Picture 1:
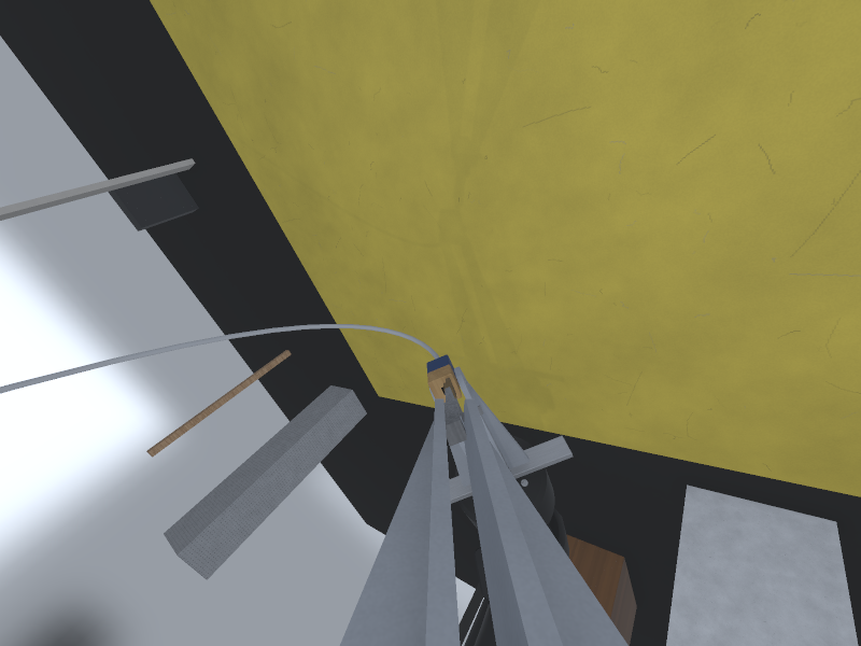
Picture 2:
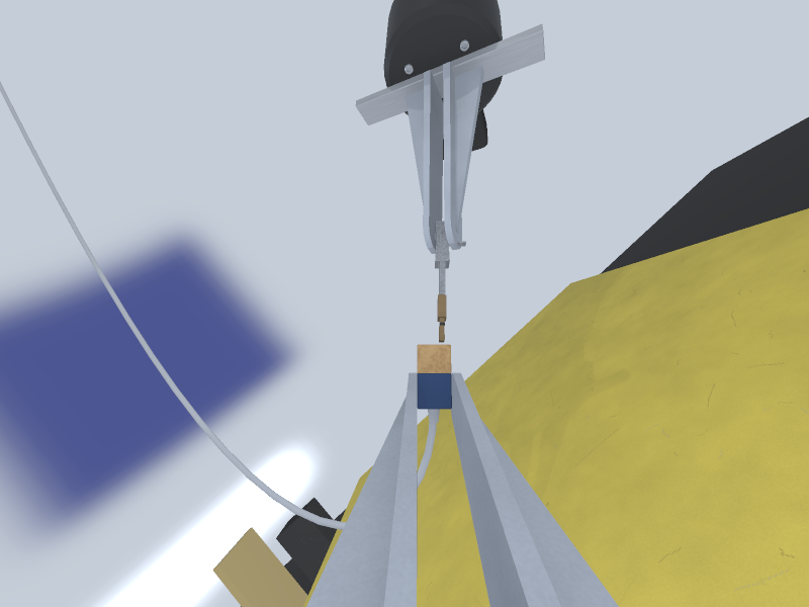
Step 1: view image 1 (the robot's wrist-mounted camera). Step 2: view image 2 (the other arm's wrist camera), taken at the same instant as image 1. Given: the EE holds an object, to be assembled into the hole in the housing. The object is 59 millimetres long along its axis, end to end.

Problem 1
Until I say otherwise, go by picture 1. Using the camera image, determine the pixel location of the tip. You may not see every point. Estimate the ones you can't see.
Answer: (448, 381)

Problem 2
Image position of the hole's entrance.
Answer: (445, 390)

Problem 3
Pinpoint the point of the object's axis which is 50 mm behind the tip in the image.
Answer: (453, 422)

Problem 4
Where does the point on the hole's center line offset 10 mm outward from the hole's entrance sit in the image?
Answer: (446, 400)

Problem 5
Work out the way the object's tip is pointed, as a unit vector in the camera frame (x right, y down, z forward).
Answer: [-0.02, -0.14, 0.99]

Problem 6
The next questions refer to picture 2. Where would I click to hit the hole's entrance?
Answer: (433, 345)

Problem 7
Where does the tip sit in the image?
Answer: (441, 341)

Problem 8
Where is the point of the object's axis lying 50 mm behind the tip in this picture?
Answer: (442, 240)

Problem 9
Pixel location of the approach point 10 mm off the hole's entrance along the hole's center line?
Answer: (433, 321)

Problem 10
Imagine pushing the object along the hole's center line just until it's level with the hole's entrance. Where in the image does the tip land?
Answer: (441, 345)

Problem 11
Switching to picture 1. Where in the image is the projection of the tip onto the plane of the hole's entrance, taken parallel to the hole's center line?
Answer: (448, 379)

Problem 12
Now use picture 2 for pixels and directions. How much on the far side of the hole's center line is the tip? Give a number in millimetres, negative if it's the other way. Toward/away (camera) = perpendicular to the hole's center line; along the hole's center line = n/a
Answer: 5.2

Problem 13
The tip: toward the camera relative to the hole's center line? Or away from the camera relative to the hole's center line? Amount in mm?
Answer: Away, 5.2 mm

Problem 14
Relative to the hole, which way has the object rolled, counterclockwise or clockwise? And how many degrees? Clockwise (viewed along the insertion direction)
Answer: Hard to tell from this view: probably between 23° clockwise and 12° counterclockwise. A closer look or another angle would help.

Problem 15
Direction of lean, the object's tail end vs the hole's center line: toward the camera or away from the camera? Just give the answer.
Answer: Away

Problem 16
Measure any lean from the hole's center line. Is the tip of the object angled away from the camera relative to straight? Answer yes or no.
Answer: no

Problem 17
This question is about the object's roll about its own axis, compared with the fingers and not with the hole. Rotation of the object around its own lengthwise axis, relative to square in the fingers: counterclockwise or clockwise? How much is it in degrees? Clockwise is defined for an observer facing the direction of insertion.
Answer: Can't tell exactly from this view: probably between 16° counterclockwise and 51° counterclockwise. I'd look again from closer, or from another side.

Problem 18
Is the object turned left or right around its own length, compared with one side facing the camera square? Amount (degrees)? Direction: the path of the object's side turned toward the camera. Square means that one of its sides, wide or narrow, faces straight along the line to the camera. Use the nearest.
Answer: Can't tell exactly from this view: probably between 34° left and 14° right. A closer look or another angle would help.

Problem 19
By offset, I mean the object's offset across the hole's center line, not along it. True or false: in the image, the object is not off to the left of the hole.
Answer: True

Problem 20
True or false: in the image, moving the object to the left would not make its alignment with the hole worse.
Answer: True

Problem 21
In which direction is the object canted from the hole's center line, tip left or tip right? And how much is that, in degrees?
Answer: Left, 1°

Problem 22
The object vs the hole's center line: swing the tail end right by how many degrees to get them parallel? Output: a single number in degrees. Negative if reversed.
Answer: -1

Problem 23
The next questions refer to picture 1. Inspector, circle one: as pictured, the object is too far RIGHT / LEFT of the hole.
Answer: Right

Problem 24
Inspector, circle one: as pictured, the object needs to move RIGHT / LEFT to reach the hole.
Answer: Left
